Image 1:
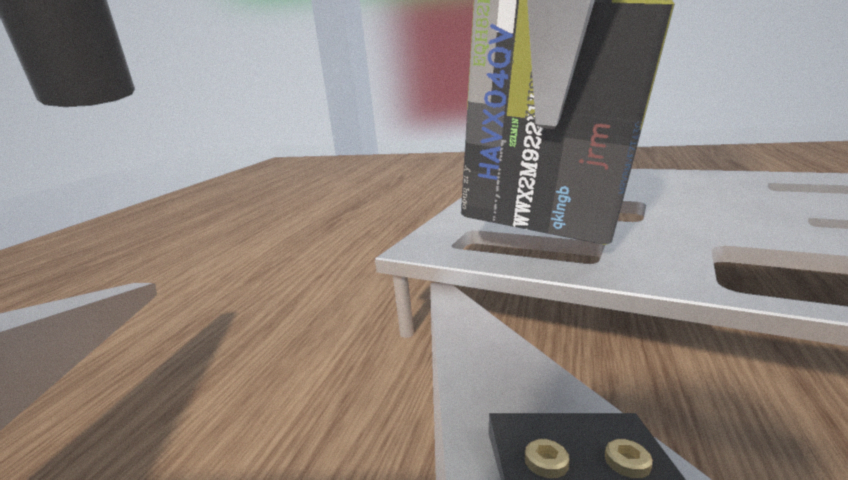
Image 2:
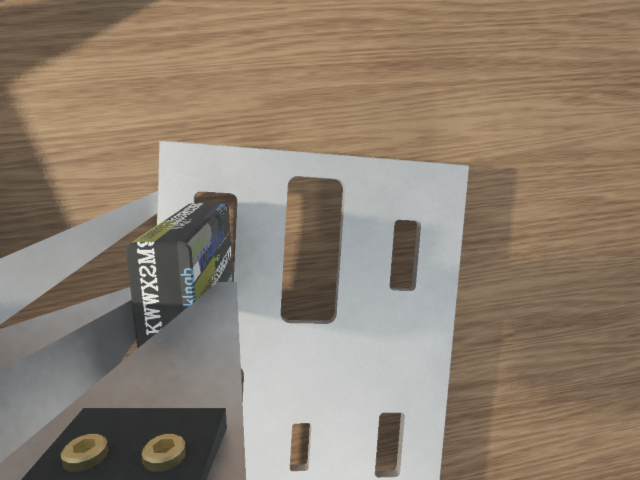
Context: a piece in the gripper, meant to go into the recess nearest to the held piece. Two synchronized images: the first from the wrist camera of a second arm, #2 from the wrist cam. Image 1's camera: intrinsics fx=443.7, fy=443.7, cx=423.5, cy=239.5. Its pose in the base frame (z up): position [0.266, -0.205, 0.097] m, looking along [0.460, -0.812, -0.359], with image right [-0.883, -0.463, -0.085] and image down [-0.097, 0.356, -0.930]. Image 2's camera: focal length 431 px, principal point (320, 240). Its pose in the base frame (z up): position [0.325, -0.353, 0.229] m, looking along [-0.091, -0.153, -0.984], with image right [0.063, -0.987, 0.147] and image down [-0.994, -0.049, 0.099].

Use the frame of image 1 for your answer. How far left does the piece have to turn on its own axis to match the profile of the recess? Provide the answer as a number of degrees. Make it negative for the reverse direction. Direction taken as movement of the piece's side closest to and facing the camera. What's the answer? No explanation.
5
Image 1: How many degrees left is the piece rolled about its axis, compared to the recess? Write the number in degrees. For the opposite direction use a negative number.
-5
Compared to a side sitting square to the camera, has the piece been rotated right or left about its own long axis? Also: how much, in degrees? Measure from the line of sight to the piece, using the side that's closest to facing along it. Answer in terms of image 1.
7 degrees left
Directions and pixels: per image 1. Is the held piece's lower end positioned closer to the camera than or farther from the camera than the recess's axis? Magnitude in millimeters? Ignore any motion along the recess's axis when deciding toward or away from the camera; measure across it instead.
1.0 mm closer
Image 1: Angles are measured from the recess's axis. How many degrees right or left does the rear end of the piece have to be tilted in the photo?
7° left.
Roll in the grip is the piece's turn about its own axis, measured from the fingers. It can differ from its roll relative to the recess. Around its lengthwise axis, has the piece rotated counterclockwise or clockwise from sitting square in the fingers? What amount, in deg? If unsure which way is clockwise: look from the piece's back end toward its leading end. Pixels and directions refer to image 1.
0 degrees
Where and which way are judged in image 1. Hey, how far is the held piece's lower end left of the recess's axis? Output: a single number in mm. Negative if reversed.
-3.2
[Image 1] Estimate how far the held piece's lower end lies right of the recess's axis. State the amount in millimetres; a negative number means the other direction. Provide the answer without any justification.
3.2
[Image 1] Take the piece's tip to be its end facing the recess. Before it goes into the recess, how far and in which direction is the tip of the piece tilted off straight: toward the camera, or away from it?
8° away from the camera
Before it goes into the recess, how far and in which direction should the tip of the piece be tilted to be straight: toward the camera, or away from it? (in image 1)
8° toward the camera
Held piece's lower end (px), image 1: (535, 219)
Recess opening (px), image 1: (525, 245)
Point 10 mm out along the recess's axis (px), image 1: (525, 215)
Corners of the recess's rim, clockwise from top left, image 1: (448, 248), (469, 229), (606, 242), (597, 265)
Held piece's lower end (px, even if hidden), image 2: (211, 257)
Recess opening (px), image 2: (213, 247)
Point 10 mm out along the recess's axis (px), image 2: (211, 249)
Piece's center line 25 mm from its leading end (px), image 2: (196, 278)
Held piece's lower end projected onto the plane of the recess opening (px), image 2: (213, 254)
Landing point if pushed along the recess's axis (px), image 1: (535, 246)
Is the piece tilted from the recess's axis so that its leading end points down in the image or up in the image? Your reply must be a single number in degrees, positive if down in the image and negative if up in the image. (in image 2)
-9
